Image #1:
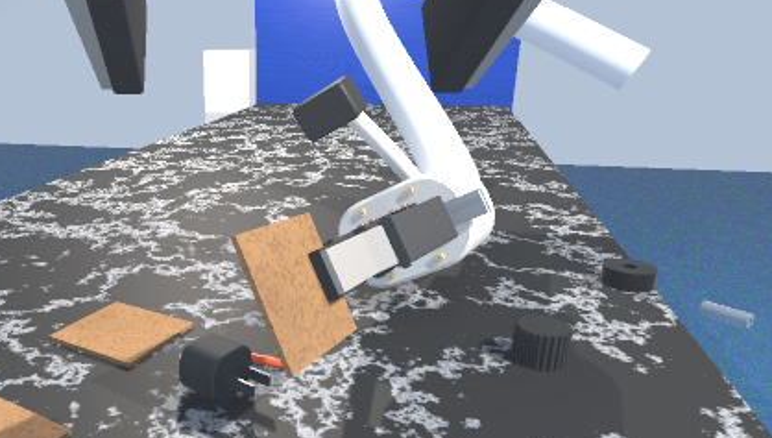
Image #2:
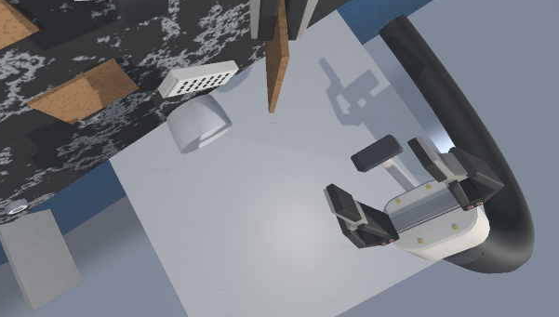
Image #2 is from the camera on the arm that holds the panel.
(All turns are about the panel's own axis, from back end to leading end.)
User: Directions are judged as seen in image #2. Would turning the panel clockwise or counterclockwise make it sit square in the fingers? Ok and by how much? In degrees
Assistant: 2 deg clockwise
